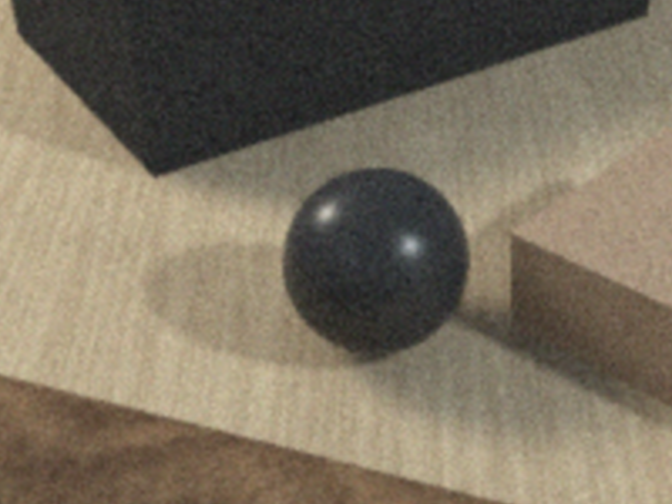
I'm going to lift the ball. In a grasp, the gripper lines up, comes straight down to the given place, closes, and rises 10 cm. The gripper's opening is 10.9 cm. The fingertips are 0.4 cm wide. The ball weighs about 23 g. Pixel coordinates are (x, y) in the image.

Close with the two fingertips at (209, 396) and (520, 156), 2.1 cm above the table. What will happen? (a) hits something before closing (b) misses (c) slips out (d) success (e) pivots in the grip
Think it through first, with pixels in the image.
Way in: clear.
The fingers overlap it by 2.1 cm from their tips.
Width at the pads: 4.1 cm
Once gripped, the pads press on it head-on.
Weight: about 23 g
Center of mass: (376, 260), 0.2 cm horizontally from the middle of where it's gripped
The pads can hold that.
Answer: d
